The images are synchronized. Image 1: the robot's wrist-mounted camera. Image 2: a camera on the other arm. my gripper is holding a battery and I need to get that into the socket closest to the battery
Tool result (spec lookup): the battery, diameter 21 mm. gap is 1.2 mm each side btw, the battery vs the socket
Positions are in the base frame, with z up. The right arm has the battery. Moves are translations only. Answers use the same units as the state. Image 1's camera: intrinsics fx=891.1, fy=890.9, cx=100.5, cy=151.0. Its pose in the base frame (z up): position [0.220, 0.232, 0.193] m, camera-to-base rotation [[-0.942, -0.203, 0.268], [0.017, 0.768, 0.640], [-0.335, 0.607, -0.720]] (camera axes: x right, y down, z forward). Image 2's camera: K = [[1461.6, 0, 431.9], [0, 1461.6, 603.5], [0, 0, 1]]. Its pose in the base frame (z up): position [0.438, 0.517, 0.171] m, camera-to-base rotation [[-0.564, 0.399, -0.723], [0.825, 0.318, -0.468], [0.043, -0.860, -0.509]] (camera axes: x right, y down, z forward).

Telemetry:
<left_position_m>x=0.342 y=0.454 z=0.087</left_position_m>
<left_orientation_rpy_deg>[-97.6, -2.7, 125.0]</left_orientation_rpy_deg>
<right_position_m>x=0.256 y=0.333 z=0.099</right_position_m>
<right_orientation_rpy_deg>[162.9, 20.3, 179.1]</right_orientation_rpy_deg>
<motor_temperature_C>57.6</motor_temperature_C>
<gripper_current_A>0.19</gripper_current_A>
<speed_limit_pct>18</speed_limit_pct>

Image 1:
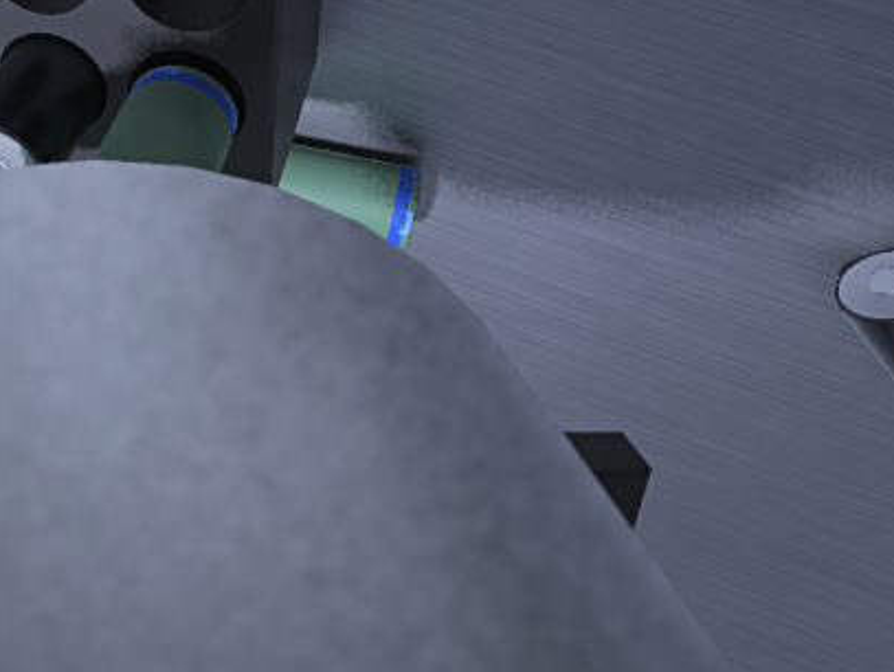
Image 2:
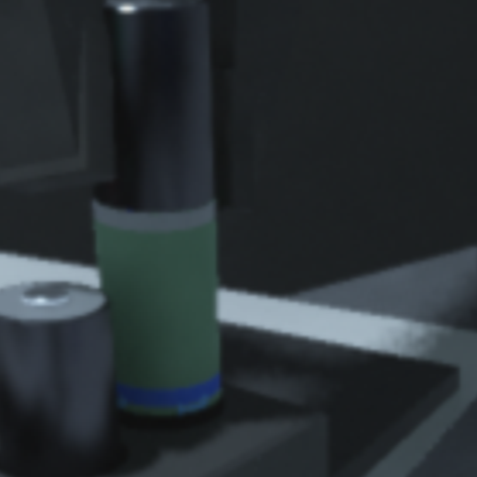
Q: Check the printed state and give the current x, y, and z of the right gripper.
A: x=0.256 y=0.333 z=0.099
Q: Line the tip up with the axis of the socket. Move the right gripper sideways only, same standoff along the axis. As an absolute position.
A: x=0.256 y=0.333 z=0.099
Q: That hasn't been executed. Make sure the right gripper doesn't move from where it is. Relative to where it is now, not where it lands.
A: x=0.000 y=0.000 z=0.000
